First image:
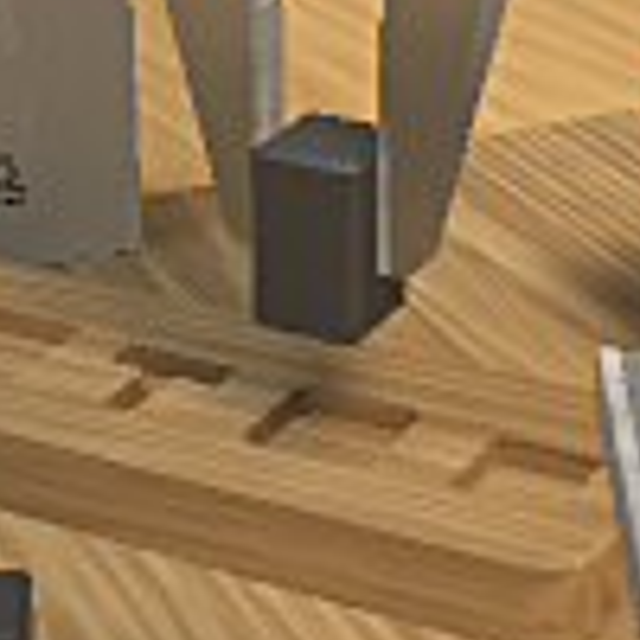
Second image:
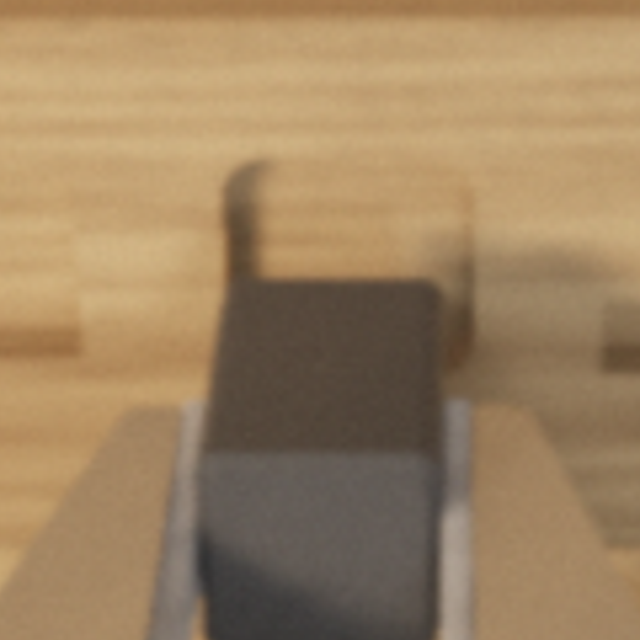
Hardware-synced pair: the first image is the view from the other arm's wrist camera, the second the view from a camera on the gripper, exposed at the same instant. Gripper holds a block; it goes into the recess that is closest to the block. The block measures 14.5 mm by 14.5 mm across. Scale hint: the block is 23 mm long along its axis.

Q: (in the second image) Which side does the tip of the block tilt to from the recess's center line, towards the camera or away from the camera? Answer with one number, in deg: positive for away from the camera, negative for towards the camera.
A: 0
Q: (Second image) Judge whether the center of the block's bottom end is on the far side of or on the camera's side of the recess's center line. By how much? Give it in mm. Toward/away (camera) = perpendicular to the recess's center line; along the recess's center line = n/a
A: camera's side, 1 mm
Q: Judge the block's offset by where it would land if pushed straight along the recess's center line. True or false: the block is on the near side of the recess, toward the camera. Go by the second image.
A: True
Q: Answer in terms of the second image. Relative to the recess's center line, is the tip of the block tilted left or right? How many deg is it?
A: 0 degrees
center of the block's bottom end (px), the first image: x=329, y=316
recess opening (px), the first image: x=332, y=425
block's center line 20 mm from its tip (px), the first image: x=330, y=162
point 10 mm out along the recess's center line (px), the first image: x=331, y=353
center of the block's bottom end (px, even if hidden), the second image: x=335, y=366
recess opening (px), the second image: x=349, y=270
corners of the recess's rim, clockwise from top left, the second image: x=219, y=157, x=474, y=158, x=473, y=377, x=229, y=377
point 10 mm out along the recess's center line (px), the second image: x=344, y=340
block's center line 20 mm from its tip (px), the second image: x=320, y=535
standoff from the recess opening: 16 mm
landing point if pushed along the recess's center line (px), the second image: x=343, y=254
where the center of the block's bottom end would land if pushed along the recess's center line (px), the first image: x=330, y=430
